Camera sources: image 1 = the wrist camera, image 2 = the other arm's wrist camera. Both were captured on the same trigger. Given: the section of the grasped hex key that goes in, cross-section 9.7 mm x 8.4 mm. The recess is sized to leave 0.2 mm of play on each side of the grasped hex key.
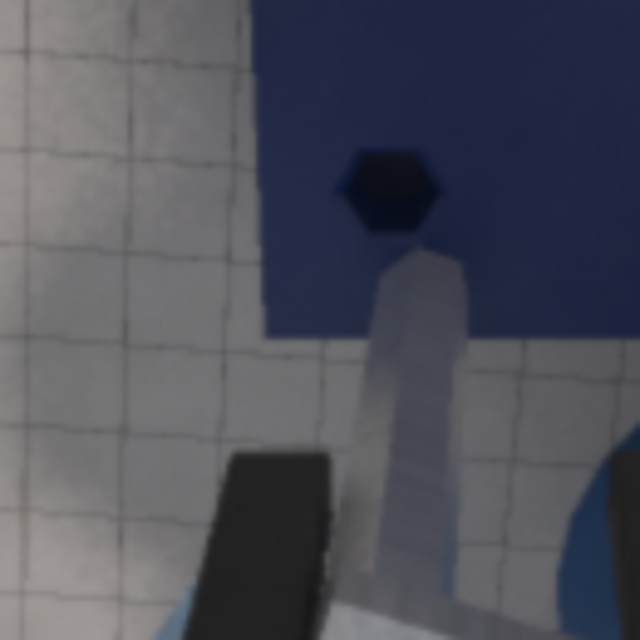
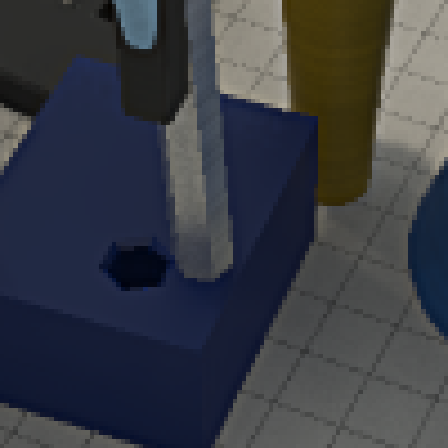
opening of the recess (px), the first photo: (390,197)
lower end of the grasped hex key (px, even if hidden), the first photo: (424,288)
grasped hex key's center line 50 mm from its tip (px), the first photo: (397,533)
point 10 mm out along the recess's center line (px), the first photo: (385,235)
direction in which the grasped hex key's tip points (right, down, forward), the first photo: [0.01, -0.27, 0.96]
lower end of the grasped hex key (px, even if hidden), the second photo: (203,261)
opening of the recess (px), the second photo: (137,262)
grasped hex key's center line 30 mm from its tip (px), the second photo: (189,123)
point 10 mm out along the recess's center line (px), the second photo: (134,219)
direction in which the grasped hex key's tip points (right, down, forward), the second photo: [0.04, 0.64, 0.77]
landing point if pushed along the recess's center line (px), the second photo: (203,264)
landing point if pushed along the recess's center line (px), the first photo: (425,286)

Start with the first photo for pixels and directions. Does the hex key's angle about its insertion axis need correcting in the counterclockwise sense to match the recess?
Yes.

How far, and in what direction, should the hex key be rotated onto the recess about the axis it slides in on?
20 degrees counterclockwise

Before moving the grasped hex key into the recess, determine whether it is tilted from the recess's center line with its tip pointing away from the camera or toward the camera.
away

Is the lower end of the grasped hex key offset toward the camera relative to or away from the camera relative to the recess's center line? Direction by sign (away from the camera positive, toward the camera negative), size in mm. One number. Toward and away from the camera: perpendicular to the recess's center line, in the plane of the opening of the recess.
9.5

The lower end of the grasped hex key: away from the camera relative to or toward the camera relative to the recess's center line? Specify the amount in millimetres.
away, 9.5 mm

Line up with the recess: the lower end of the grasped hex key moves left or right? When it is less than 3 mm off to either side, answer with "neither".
left

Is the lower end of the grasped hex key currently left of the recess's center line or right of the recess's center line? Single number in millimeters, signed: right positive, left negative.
4.4
